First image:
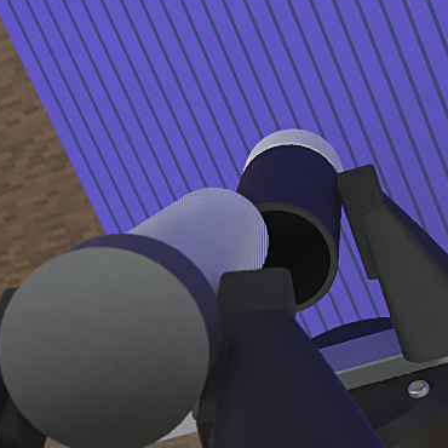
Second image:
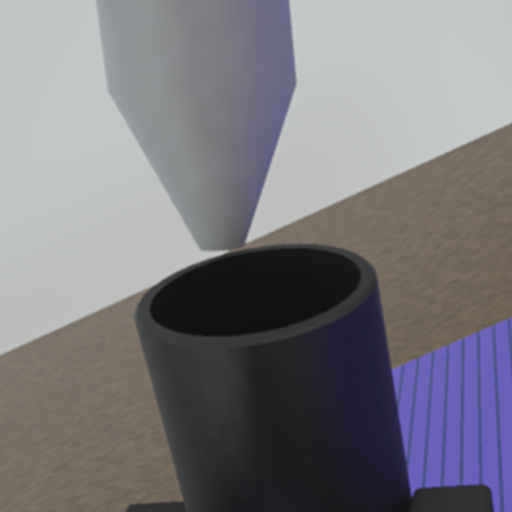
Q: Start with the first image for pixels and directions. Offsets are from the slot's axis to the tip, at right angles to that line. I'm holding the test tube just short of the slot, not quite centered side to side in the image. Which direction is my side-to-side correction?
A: Rightward.
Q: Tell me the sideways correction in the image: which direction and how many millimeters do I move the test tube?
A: Right, 11 mm
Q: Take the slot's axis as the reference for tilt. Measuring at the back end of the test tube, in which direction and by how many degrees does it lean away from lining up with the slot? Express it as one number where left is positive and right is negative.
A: +5°
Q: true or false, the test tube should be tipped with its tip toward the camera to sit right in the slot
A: true
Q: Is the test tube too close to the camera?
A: Yes.
